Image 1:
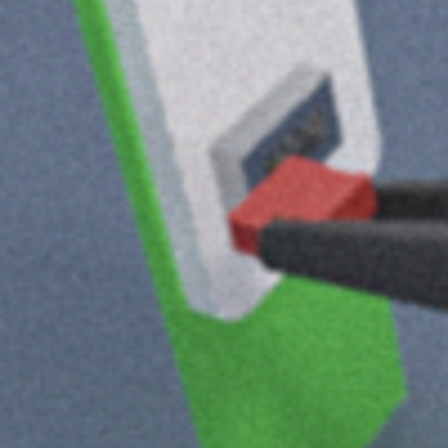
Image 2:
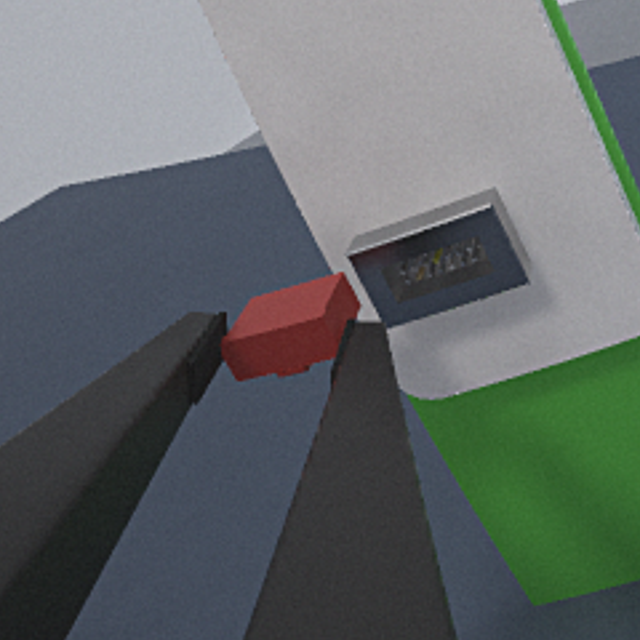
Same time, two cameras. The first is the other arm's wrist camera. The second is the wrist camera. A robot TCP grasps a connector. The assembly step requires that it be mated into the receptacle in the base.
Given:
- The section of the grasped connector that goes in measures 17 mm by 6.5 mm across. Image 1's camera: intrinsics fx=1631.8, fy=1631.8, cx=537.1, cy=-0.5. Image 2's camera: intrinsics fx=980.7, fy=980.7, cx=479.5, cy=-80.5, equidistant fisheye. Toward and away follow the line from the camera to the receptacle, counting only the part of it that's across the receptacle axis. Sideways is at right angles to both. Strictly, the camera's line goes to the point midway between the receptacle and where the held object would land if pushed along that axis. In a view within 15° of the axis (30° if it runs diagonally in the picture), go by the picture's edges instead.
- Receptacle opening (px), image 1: (296, 149)
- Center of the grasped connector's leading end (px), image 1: (261, 202)
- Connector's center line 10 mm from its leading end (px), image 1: (313, 218)
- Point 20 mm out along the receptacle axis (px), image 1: (395, 174)
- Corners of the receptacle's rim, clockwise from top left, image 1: (261, 162), (321, 104), (328, 137), (269, 196)
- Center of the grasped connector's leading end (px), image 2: (306, 301)
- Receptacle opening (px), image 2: (436, 270)
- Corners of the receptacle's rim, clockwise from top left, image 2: (379, 268), (477, 235), (495, 271), (397, 303)
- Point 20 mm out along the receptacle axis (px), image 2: (416, 333)
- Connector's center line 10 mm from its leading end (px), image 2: (287, 333)
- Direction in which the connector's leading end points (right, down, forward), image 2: [0.12, -0.14, 0.98]
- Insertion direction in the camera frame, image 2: [0.10, -0.12, 0.99]
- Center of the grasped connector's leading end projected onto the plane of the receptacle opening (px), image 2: (319, 278)
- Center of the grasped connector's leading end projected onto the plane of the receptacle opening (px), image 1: (220, 191)
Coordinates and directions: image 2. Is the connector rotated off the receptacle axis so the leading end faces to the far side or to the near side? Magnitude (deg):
1 degree to the near side
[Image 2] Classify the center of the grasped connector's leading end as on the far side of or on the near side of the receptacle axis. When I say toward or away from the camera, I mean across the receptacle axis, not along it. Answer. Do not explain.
Far side
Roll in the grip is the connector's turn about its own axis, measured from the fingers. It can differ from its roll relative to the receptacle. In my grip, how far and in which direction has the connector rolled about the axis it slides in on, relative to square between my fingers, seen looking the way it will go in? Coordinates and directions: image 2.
23° counterclockwise
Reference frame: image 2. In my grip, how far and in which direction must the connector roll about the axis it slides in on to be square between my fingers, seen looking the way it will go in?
23° clockwise
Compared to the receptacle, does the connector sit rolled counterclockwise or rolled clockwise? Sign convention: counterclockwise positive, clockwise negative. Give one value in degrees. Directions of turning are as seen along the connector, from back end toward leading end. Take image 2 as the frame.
-1
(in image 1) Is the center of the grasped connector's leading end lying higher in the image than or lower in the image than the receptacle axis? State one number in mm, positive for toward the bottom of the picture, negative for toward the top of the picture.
9.6
